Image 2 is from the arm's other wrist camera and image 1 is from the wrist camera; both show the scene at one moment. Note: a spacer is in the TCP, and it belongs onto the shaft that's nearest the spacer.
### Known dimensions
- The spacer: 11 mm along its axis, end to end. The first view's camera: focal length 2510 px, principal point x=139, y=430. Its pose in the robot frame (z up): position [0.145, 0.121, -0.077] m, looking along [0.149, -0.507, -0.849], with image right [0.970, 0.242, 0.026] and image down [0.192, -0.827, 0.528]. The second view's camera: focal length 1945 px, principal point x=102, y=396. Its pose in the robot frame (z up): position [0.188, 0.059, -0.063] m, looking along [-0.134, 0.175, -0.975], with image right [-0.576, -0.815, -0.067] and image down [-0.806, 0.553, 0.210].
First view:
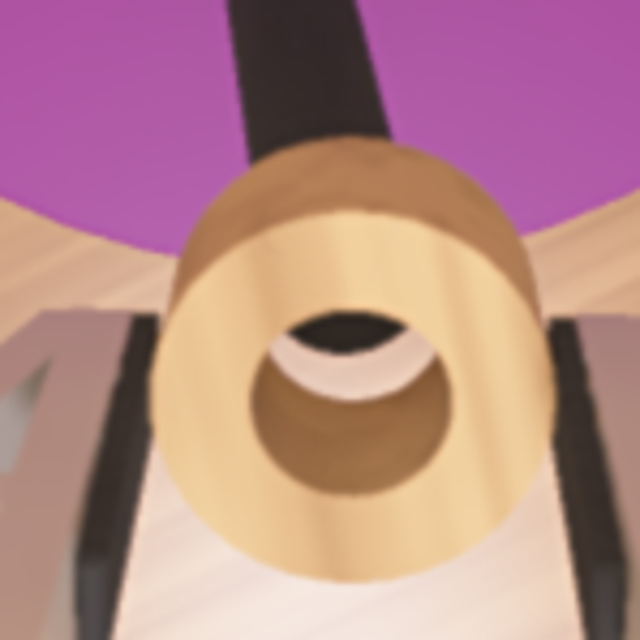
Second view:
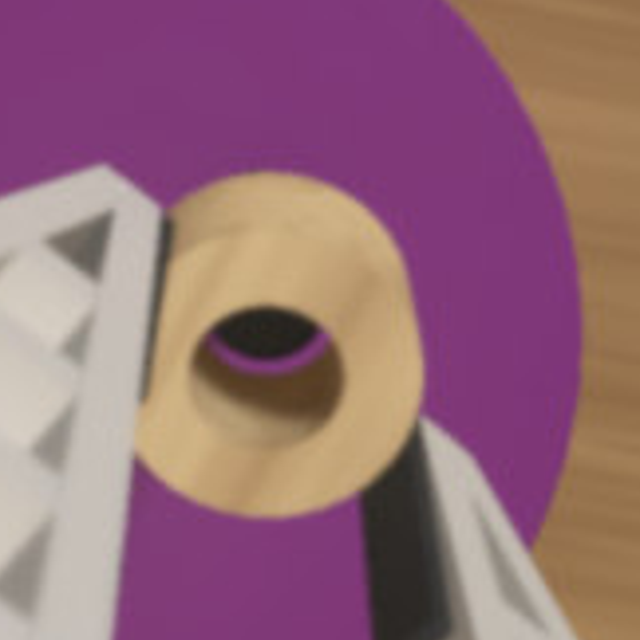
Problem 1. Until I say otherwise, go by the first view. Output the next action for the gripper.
Tilt the spacer's back end 4 degrees right and 10 degrees farther from the camera, pivoting on its leading end. Then guide it straight on.
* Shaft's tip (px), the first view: x=349, y=295
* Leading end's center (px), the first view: x=352, y=312
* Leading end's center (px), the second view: x=267, y=307
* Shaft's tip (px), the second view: x=266, y=303
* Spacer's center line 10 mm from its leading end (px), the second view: x=266, y=370
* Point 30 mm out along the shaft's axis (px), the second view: x=276, y=409
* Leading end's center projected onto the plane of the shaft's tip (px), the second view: x=266, y=303
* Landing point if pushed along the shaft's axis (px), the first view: x=349, y=295
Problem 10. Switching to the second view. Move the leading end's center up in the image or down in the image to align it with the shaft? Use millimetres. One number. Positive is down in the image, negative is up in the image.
0.0
